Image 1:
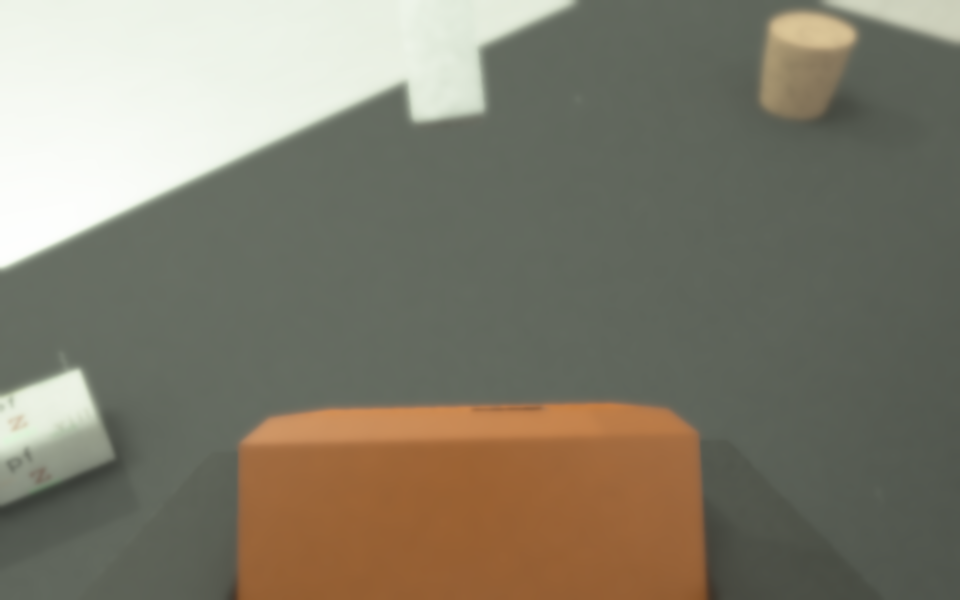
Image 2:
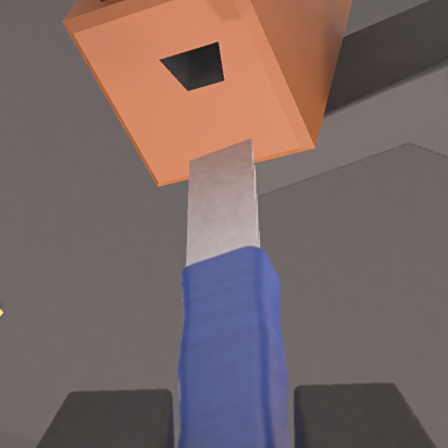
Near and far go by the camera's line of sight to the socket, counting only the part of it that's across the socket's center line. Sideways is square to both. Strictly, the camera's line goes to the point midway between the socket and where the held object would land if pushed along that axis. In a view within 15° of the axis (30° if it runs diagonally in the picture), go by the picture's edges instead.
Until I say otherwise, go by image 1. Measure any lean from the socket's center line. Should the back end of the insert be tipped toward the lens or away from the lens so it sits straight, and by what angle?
Away from the lens, 12°

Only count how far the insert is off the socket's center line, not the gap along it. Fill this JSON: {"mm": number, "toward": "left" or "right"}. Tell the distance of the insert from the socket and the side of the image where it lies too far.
{"mm": 3, "toward": "left"}

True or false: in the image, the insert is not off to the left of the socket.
False

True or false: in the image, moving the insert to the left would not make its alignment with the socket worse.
False

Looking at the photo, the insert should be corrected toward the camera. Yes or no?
No

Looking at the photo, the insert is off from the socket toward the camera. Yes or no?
Yes

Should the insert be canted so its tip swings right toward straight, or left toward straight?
Left

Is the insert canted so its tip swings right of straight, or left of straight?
Right
